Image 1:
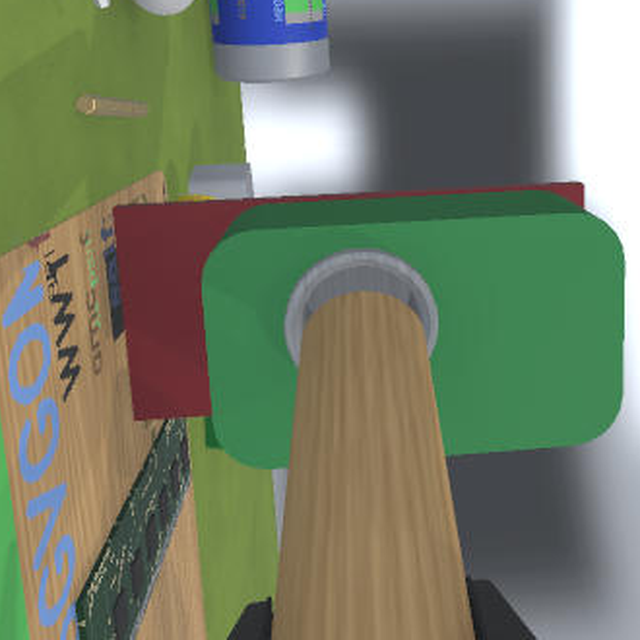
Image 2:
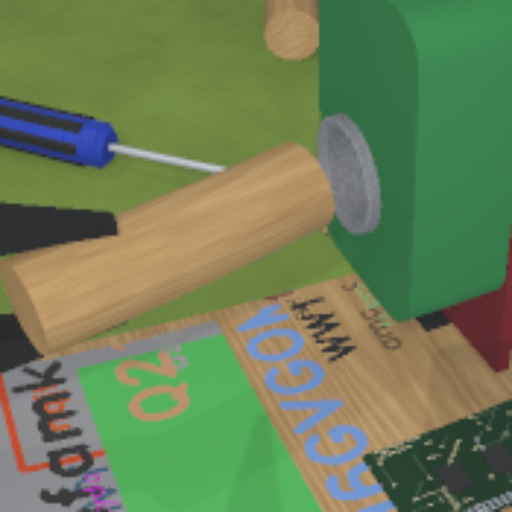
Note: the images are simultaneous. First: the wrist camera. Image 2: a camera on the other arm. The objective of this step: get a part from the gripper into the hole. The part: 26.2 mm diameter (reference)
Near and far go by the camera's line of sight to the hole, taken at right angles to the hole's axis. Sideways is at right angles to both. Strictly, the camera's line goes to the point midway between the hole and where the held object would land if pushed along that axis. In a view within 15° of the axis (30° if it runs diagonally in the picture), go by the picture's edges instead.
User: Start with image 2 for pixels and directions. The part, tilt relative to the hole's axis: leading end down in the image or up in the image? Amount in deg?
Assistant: 10° up
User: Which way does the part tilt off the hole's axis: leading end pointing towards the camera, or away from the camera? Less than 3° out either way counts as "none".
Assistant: away
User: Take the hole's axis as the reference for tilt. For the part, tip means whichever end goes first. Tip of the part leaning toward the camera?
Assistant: No
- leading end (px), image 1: (363, 344)
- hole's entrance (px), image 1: (361, 327)
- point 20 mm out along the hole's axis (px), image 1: (365, 364)
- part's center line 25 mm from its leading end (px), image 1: (366, 430)
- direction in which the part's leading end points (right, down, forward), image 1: [-0.06, -0.40, 0.92]
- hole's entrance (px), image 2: (341, 176)
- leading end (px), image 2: (304, 184)
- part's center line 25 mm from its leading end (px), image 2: (230, 219)
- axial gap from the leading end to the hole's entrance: 1.09 cm
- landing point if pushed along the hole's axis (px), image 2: (340, 175)
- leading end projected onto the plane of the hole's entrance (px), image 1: (361, 325)
